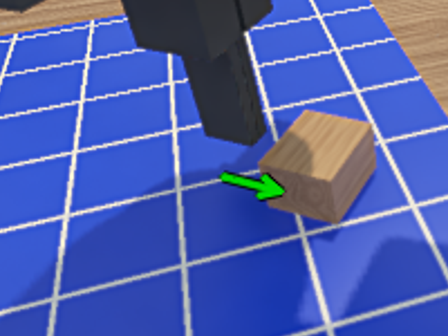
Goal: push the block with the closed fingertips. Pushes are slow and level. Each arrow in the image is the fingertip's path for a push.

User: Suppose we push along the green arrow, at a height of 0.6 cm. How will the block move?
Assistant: It slides, and turns counterclockwise by about 30° (seen from above).
